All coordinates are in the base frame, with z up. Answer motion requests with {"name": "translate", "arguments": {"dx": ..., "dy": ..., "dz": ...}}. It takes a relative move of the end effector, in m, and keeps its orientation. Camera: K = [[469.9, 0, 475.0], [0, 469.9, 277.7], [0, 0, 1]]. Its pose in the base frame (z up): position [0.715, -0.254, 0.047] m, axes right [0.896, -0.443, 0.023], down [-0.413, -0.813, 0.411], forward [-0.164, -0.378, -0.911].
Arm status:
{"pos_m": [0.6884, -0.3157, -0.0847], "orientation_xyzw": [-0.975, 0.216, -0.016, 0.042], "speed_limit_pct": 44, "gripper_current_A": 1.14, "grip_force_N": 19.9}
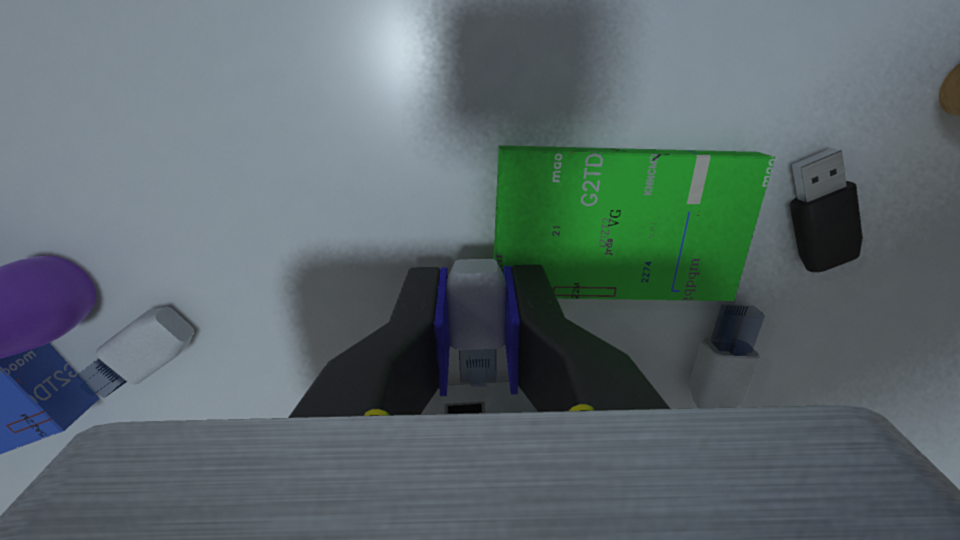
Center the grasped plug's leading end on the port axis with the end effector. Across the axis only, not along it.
{"name": "translate", "arguments": {"dx": -0.0050, "dy": 0.0021, "dz": -0.0004}}
